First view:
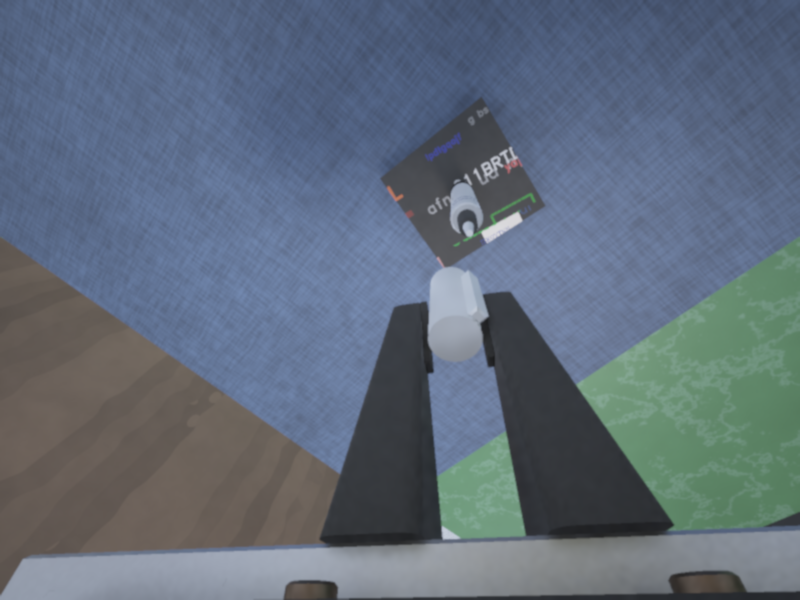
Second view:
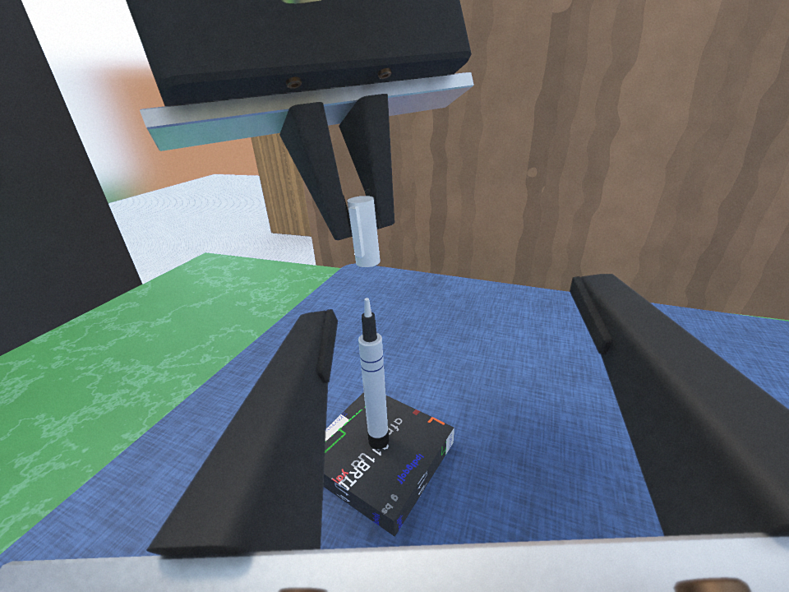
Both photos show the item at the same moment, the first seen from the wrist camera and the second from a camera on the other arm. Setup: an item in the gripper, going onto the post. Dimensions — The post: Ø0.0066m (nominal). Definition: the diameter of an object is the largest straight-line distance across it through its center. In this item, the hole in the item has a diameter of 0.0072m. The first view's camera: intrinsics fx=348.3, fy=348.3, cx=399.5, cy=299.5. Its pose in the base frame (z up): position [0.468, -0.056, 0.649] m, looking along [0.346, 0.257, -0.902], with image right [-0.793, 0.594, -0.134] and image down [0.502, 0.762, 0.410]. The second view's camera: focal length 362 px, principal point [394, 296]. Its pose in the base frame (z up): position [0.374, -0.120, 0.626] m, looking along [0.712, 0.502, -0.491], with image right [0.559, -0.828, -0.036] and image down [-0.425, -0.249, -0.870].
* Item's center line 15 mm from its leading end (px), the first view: [452, 309]
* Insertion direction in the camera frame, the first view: [0.13, -0.41, 0.90]
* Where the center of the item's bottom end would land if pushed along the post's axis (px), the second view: [369, 285]
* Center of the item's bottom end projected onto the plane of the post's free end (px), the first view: [450, 271]
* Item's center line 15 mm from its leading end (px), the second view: [364, 230]
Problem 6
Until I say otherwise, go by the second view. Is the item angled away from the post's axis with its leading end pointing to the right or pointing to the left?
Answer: Right
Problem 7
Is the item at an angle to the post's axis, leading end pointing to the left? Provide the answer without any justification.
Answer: No
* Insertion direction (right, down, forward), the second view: [0.04, 0.87, 0.49]
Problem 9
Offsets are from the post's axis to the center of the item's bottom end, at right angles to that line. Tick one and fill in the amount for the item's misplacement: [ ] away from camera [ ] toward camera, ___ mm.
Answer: Away from camera, 12.5 mm
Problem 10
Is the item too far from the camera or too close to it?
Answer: Too far from the camera, by 12.5 mm.
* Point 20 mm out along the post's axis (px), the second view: [363, 256]
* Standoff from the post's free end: 11.4 mm
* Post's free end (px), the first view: [469, 233]
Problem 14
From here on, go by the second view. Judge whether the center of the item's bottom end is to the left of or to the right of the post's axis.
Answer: Right
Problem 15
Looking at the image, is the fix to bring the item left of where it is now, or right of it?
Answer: The fix is to bring it left.
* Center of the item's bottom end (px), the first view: [450, 285]
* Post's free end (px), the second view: [366, 299]
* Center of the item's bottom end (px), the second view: [368, 262]
